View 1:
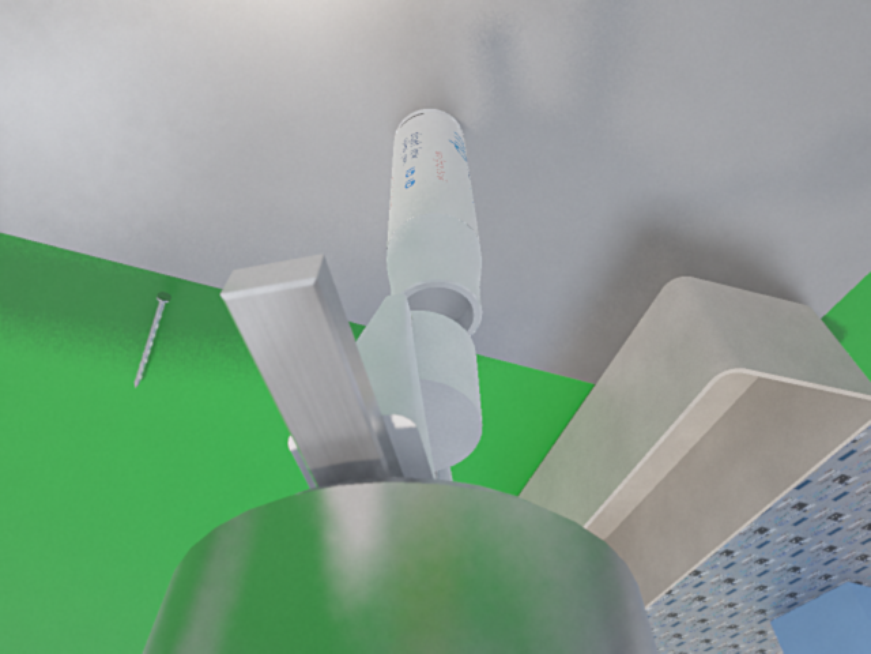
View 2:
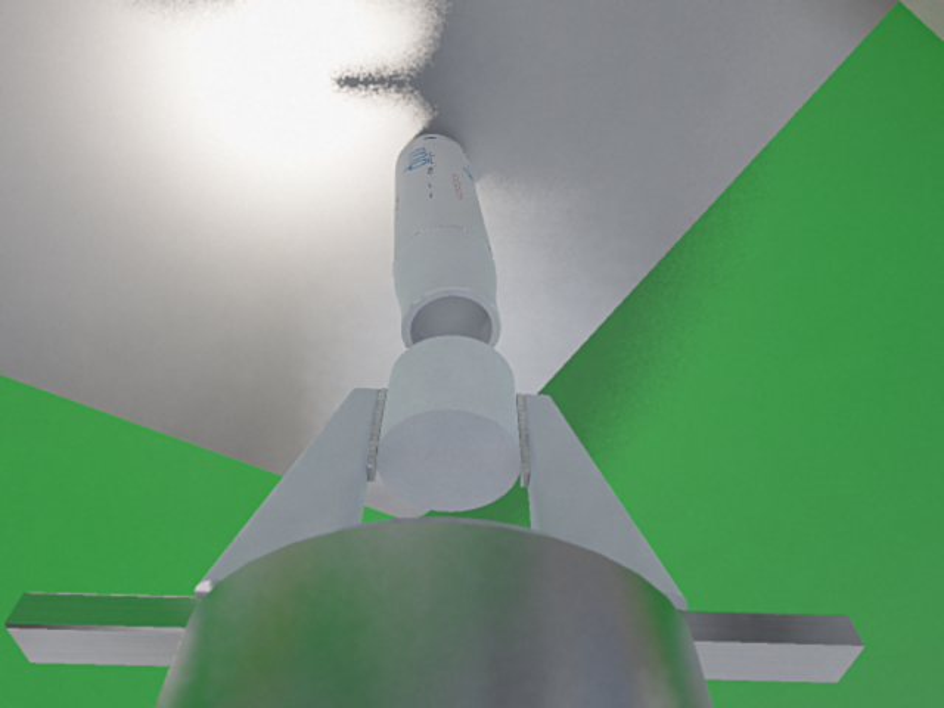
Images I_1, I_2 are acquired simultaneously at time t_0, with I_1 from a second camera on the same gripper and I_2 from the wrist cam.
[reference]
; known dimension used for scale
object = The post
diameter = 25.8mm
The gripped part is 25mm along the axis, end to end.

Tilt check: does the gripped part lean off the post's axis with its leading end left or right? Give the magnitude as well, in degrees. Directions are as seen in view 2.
Right, 5.3°
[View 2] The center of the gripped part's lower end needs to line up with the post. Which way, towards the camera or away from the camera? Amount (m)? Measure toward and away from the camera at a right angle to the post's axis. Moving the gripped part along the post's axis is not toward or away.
Towards, 0.0051 m
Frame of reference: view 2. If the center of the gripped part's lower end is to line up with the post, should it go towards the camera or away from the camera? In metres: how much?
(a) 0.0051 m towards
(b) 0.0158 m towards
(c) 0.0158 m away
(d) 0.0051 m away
a
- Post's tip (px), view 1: [436, 316]
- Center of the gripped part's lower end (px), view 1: [417, 357]
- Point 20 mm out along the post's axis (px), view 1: [438, 368]
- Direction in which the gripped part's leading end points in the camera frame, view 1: [0.00, -0.59, 0.81]
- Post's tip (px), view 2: [451, 331]
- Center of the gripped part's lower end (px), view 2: [452, 386]
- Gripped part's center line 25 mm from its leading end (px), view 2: [449, 462]
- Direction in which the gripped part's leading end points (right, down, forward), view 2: [0.00, -0.59, 0.81]
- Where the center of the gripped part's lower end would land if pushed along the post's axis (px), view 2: [447, 347]
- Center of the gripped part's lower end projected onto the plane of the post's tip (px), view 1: [417, 317]
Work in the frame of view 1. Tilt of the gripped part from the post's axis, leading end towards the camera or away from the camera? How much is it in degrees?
Away, 5.1°
